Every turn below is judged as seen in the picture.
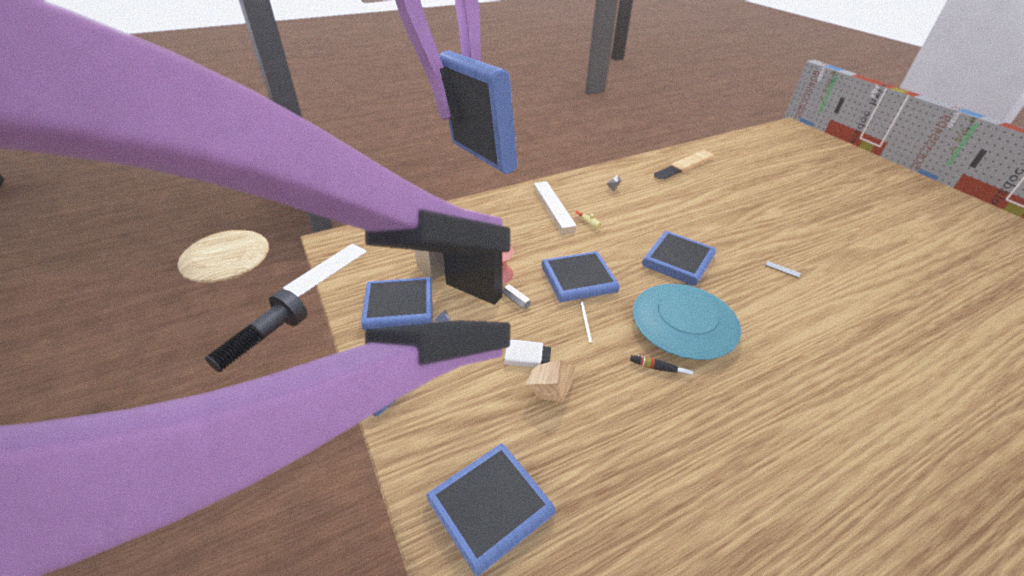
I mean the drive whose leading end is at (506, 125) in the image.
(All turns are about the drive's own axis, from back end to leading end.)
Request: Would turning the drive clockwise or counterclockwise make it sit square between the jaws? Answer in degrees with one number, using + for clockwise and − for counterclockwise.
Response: 4
